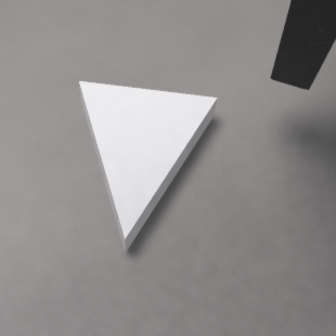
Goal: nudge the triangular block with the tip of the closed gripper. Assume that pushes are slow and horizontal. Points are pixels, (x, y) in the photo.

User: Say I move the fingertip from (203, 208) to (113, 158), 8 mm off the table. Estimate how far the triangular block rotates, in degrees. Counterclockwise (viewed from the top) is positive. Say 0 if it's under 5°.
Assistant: -42
